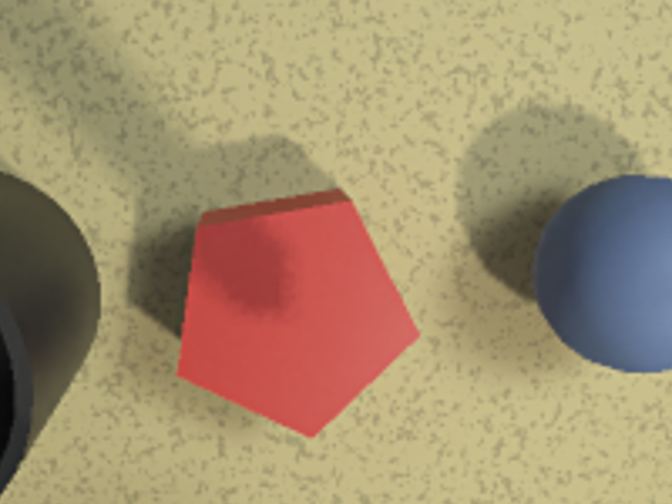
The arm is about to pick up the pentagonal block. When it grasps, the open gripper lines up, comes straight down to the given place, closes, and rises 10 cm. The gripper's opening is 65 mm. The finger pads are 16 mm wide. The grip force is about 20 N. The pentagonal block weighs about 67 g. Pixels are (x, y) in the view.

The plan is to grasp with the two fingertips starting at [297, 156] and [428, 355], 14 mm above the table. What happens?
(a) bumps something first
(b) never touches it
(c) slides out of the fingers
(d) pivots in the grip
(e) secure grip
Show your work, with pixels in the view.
Way in: clear.
The fingers overlap it by 14 mm from their tips.
Width at the pads: 46 mm
Once gripped, the pads press on it about 20° from head-on.
Weight: about 67 g
Center of mass: [289, 304], 23 mm horizontally from the middle of where it's gripped
The pads can hold that.
Answer: e
